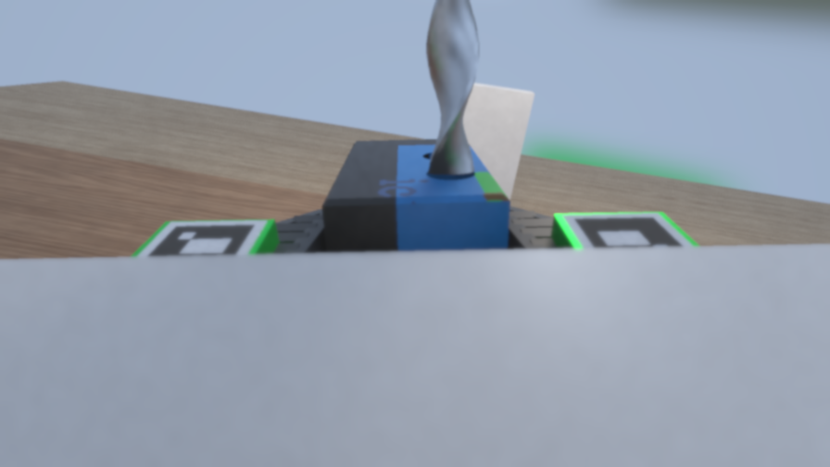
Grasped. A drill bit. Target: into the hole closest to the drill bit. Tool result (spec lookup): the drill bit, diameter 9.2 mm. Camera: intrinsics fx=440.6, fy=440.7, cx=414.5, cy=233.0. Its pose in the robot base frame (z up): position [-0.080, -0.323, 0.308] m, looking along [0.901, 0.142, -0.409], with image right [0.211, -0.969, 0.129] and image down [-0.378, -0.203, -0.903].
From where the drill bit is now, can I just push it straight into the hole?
No. Shift the drill bit 0.5 mm away from the viewer. Then push it straight in.

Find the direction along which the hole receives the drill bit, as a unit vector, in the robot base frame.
[0.00, -0.15, -0.99]

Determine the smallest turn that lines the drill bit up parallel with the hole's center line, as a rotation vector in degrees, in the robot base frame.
[0, 0, 0]

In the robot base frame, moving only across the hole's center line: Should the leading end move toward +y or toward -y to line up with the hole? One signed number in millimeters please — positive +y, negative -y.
+0.2

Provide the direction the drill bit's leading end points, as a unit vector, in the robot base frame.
[0.00, -0.15, -0.99]
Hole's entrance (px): (450, 173)
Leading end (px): (451, 171)
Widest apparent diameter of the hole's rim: 49 px
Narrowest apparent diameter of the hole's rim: 13 px
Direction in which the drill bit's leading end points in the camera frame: [0.02, 0.92, 0.38]
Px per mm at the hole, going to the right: 5.2
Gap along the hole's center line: 0.5 mm
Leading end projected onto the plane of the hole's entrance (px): (451, 174)
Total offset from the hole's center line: 0.5 mm
